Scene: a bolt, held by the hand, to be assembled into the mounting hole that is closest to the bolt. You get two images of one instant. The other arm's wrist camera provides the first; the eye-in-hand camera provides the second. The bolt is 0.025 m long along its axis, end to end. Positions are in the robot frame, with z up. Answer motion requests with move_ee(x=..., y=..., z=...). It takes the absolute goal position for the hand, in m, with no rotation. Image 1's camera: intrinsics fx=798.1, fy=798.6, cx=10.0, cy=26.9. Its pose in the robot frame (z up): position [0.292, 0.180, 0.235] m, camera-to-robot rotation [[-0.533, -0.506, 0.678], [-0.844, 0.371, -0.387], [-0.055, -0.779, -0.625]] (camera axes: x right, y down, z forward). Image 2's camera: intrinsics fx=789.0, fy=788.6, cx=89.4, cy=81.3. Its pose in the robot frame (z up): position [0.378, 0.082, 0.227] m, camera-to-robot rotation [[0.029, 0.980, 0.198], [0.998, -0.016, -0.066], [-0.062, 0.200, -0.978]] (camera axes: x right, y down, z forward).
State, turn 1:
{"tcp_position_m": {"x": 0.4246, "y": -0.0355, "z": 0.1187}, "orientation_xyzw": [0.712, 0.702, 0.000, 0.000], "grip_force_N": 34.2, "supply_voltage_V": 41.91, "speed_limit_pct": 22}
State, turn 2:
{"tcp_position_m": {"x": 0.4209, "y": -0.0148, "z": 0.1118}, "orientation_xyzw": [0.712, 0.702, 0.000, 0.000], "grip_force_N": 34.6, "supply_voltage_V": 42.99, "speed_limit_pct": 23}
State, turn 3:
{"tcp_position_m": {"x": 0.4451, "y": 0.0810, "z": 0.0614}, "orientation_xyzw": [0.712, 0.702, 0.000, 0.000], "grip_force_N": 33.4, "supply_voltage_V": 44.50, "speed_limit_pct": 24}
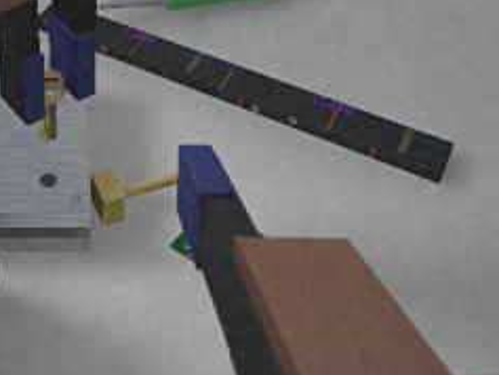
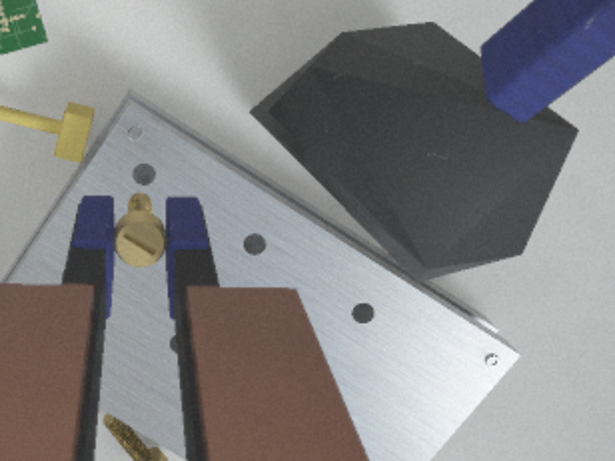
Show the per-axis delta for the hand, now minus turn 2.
{"x": 0.0242, "y": 0.0958, "z": -0.0504}

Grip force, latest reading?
33.4 N
